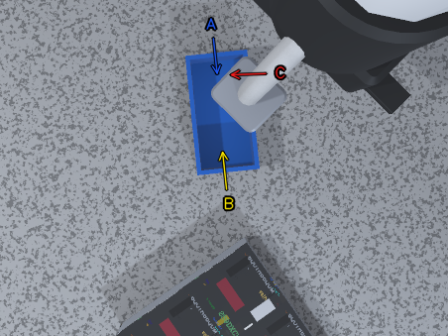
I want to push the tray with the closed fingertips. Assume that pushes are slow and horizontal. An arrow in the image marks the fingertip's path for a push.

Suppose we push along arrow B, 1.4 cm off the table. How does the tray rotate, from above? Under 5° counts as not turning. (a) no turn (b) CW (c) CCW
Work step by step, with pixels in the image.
The push goes from [226, 189] to [222, 152].
In the image, it goes mostly up.
The center of mass is at [221, 113].
The push's line passes through the center of mass.
Pushing up, through the center of mass, slides it with almost no turn.
Answer: a
